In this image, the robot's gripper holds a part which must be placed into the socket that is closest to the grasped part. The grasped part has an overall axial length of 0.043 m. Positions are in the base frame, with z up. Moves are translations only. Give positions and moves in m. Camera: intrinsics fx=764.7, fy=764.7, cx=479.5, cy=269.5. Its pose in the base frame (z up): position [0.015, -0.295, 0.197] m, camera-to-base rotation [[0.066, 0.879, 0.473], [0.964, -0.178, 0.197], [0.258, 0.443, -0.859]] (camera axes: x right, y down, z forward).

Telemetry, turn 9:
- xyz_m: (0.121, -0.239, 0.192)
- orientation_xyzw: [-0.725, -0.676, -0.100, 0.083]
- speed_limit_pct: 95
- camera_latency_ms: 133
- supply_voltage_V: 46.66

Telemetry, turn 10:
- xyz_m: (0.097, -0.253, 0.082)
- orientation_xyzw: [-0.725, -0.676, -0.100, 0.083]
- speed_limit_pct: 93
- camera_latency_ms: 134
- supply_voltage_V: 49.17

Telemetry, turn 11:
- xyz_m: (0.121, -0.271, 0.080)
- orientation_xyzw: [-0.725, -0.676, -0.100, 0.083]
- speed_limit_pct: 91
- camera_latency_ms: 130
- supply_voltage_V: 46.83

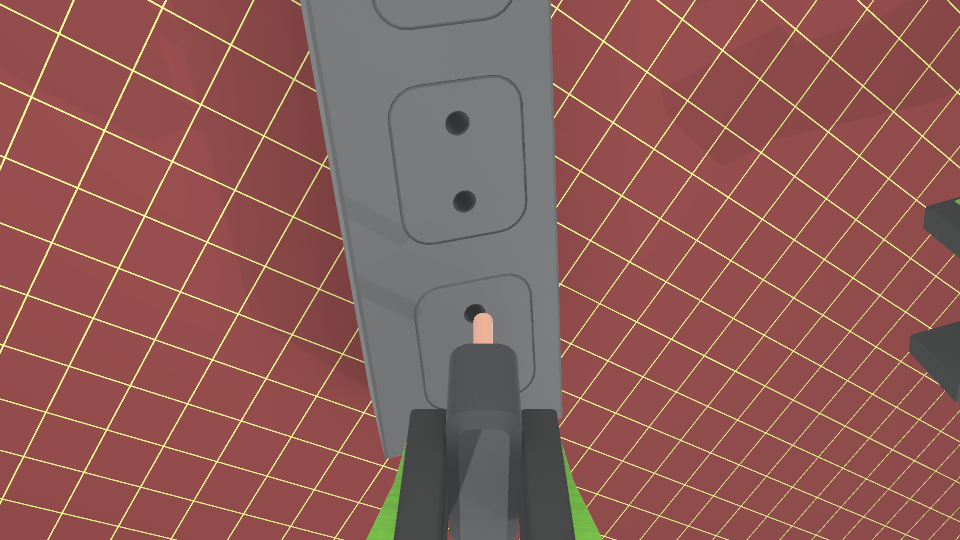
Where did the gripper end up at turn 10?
(0.097, -0.253, 0.082)
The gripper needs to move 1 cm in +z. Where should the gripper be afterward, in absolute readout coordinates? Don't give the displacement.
(0.121, -0.271, 0.090)
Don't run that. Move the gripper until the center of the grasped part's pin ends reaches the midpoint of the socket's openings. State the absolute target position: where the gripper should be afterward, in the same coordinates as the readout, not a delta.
(0.129, -0.269, 0.065)
